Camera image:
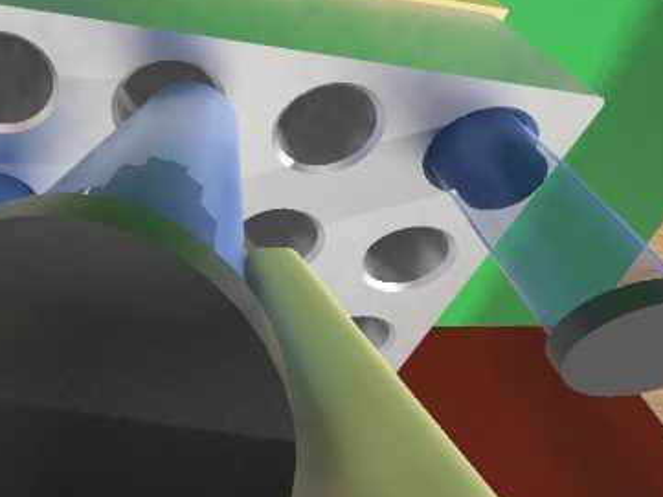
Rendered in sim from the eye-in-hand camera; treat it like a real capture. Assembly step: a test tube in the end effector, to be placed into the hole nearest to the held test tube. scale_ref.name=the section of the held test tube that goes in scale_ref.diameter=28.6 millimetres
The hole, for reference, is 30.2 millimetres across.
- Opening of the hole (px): [168, 108]
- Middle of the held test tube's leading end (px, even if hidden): [188, 130]
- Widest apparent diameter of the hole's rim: 102 px
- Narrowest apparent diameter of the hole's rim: 85 px
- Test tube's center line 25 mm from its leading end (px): [180, 148]
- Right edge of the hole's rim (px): [219, 100]
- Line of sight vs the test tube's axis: 11°
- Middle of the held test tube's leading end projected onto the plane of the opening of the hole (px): [185, 115]

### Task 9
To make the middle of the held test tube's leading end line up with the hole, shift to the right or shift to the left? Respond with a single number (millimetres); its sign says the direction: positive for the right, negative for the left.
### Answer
-5

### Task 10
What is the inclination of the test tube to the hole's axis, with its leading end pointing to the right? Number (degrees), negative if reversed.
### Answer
7

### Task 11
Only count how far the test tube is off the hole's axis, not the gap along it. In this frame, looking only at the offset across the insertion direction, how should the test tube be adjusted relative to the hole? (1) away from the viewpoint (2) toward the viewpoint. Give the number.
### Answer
2

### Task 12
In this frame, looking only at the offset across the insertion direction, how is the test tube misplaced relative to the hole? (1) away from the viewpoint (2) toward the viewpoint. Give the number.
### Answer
1

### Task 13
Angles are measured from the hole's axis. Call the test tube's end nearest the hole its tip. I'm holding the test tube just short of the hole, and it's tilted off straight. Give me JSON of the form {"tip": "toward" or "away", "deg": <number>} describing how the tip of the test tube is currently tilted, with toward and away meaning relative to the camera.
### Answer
{"tip": "away", "deg": 26}

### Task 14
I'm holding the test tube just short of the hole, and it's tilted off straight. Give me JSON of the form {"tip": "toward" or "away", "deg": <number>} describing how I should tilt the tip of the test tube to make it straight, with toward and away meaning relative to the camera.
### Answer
{"tip": "toward", "deg": 26}
